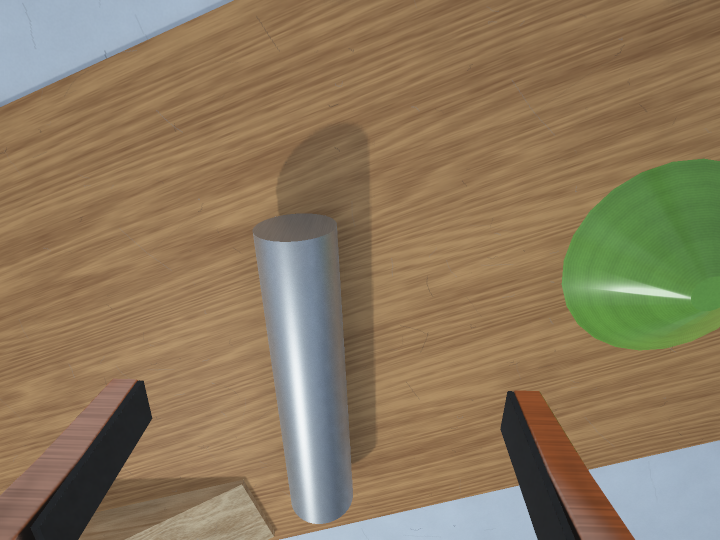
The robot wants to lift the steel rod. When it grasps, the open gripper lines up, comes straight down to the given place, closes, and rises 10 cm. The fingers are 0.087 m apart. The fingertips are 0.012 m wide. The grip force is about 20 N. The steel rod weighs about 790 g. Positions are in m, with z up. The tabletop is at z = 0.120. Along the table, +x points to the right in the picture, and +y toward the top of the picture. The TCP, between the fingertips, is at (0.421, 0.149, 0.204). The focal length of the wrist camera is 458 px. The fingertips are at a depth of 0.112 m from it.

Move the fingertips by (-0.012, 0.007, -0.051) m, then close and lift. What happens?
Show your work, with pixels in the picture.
Open fingertips: (176, 279) and (431, 286)
Their height above the table: 0.033 m
Way in: clear.
Between the pads: nothing. They close 0.002 m short of it.
Answer: The fingers miss it, and close on air.

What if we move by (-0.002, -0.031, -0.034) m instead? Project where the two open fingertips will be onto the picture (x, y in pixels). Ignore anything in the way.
(203, 402) and (458, 410)

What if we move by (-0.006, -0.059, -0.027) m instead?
(198, 476) and (443, 485)

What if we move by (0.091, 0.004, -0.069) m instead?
(469, 270) and (704, 276)

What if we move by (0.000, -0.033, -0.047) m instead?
(223, 383) and (458, 390)
